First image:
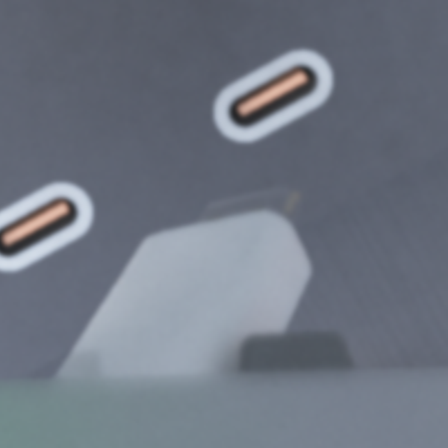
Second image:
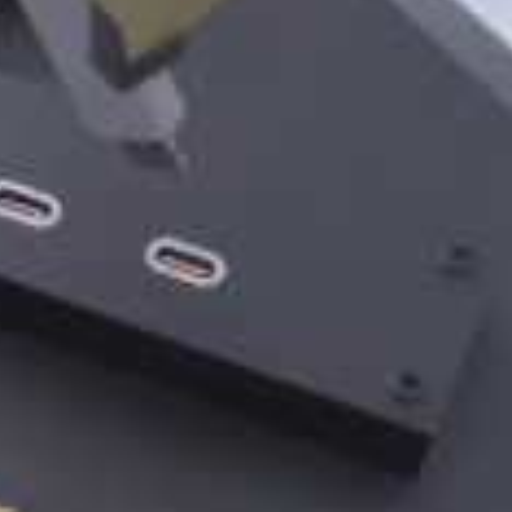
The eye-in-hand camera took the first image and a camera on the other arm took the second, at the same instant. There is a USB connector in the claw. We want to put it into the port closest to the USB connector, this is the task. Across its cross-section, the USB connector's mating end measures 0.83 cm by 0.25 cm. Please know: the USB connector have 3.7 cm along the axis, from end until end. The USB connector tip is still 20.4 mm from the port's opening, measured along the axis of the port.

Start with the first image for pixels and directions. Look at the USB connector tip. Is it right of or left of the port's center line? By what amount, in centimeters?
Left, 0.4 cm

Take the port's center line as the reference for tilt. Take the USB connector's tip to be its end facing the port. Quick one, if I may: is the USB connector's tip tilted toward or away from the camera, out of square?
Toward

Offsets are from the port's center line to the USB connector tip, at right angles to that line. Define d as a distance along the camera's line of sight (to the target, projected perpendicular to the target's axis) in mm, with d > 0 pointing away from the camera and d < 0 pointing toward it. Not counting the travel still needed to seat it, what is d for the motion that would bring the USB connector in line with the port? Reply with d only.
-2

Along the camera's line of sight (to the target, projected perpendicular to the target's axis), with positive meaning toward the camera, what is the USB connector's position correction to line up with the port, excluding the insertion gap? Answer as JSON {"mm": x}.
{"mm": 2}

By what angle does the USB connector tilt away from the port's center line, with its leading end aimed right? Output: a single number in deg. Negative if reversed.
25

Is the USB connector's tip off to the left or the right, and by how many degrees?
The right, 25°

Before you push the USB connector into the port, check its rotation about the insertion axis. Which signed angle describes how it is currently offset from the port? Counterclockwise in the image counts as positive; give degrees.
-5°

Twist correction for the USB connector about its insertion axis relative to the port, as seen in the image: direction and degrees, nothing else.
counterclockwise 5°
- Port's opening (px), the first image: x=273, y=96
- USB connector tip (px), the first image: x=254, y=206
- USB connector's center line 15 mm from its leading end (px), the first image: x=190, y=321
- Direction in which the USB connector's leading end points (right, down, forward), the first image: [0.36, -0.42, 0.83]
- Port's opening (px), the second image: x=185, y=262
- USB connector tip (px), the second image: x=159, y=162
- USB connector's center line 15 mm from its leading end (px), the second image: x=114, y=73
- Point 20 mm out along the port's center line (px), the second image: x=194, y=170
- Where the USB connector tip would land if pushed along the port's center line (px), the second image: x=153, y=255
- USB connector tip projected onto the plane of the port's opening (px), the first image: x=233, y=127

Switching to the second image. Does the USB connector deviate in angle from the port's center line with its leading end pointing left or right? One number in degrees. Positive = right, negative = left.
25

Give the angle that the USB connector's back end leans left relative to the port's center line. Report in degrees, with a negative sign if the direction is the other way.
25
